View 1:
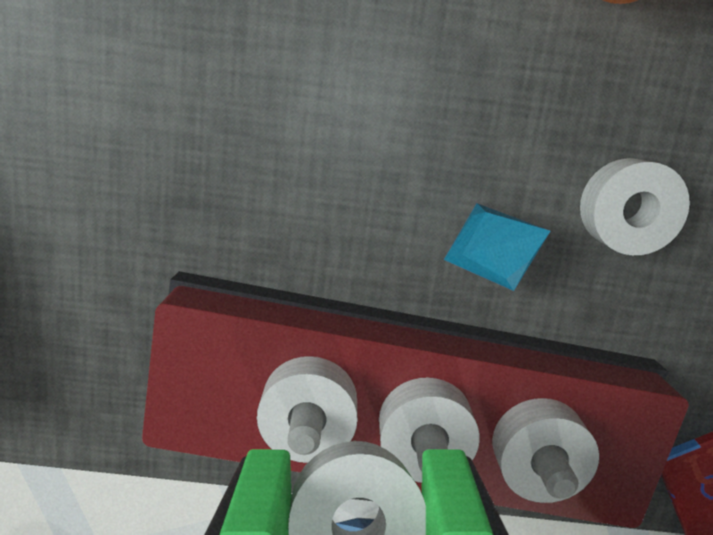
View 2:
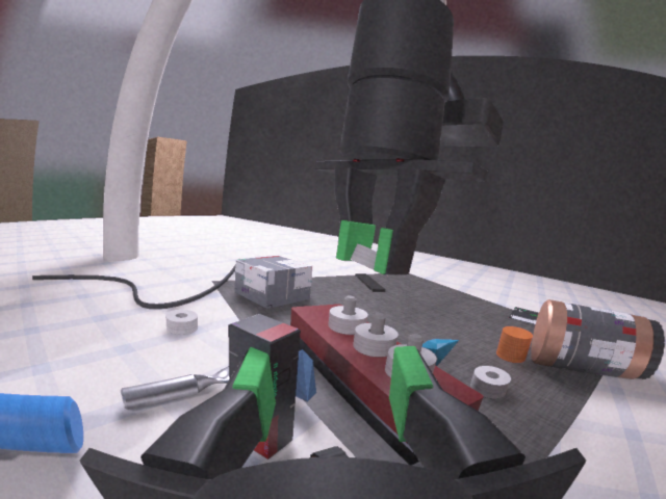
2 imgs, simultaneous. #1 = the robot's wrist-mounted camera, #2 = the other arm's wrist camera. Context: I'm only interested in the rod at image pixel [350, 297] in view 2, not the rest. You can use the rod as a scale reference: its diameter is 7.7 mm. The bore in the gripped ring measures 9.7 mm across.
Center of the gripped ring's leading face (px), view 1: (354, 505)
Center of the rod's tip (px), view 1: (303, 444)
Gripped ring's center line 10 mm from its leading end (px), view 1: (358, 525)
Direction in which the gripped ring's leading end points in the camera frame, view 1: [-0.09, 0.06, 0.99]
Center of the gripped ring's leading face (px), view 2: (369, 268)
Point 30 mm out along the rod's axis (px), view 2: (356, 250)
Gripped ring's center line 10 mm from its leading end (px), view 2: (376, 252)
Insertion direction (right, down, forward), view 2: [-0.10, 0.98, 0.16]
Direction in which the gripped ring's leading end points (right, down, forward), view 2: [-0.41, 0.91, 0.00]
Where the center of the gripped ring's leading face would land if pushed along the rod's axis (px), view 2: (364, 302)
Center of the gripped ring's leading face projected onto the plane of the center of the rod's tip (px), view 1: (354, 441)

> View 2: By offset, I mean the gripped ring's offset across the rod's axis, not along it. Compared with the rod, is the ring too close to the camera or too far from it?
Too close

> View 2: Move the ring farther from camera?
Yes

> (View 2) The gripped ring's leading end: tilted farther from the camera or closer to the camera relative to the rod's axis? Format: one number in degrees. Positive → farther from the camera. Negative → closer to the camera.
-11

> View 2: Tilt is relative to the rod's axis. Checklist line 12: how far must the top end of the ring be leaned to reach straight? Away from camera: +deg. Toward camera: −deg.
-11°

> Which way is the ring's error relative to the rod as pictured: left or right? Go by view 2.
Right

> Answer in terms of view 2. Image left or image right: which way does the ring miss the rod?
Image right

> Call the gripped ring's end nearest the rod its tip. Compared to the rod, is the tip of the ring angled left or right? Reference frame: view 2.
Left.

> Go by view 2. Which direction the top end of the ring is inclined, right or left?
It is inclined to the right.

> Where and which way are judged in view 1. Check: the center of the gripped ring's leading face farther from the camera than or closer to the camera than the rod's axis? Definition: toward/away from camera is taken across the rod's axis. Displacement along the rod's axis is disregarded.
Closer

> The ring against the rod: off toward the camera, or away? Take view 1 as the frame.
toward the camera
